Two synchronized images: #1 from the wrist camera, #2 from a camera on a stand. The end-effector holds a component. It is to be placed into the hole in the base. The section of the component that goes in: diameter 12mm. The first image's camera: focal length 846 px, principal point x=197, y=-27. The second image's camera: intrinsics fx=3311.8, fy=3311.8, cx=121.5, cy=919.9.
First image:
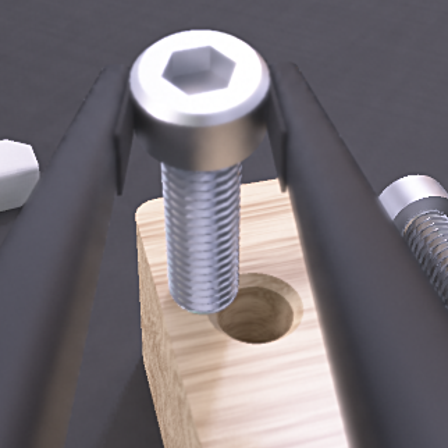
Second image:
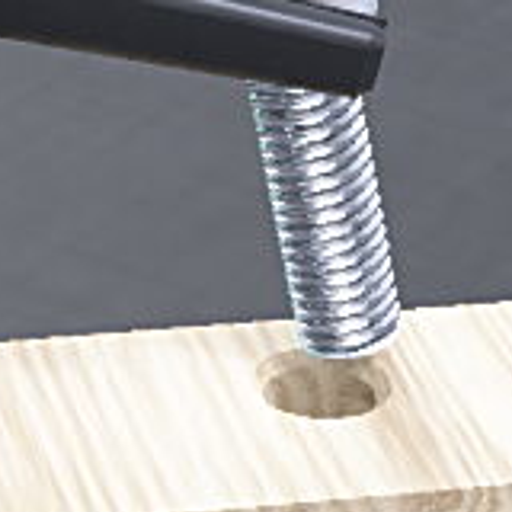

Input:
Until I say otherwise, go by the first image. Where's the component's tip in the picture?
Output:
x=203, y=284

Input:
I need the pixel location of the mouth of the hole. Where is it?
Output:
x=254, y=306

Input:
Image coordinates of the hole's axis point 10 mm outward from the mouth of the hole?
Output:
x=255, y=256

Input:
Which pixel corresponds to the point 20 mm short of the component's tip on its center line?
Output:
x=202, y=205

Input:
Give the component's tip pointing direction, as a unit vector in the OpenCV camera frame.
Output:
[0.02, 0.81, 0.58]

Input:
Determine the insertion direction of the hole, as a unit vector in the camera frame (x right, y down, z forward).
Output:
[0.02, 0.93, 0.36]

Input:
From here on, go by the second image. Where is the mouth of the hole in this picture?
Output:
x=320, y=383

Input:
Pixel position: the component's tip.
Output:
x=351, y=336

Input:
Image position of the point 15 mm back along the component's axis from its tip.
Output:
x=328, y=217

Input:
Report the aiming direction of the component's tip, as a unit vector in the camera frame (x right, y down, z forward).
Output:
[0.21, 0.77, 0.61]

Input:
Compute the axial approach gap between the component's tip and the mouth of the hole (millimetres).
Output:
1

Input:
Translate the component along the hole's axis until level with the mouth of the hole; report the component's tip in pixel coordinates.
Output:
x=350, y=348

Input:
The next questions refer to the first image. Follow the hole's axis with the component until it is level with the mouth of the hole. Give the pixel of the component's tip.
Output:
x=203, y=291

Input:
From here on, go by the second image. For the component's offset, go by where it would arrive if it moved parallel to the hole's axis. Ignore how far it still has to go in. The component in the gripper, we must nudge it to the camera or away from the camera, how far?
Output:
To the camera, 8 mm.

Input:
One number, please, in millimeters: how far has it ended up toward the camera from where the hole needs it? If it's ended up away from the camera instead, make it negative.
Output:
-8 mm

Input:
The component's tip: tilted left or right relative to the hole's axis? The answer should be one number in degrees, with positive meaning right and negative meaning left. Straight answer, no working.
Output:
14
